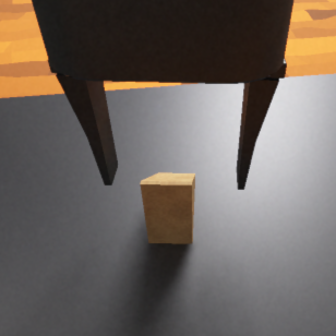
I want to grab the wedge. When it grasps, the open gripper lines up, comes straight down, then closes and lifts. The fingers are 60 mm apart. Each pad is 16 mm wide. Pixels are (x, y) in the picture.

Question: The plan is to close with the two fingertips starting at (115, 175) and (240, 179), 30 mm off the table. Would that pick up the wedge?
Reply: Yes.
